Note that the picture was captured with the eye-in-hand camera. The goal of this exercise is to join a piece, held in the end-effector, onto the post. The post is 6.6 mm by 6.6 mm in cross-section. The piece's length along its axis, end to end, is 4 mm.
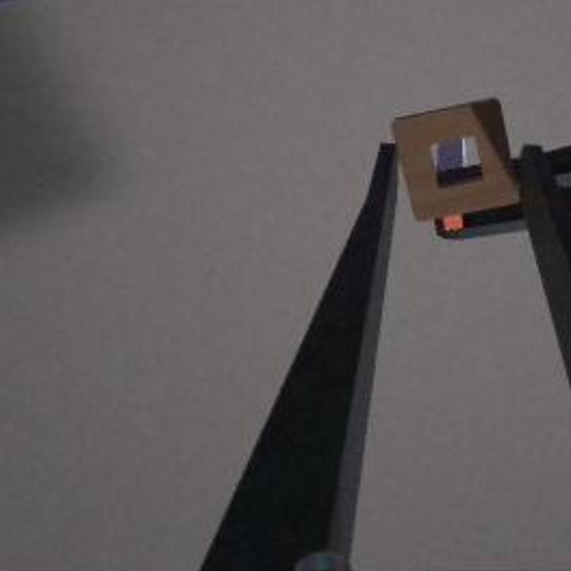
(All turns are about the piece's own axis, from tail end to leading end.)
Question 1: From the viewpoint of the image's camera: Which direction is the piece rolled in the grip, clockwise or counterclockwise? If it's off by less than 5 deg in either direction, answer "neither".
Counterclockwise
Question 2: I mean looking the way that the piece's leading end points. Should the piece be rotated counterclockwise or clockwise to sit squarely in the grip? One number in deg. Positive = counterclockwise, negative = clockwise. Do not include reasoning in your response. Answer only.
-14
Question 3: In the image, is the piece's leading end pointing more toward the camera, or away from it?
Away
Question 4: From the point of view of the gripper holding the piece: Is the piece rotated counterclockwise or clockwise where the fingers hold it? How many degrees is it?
14 deg counterclockwise
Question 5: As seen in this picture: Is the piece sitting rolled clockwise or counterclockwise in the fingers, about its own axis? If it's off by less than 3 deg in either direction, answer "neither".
Counterclockwise
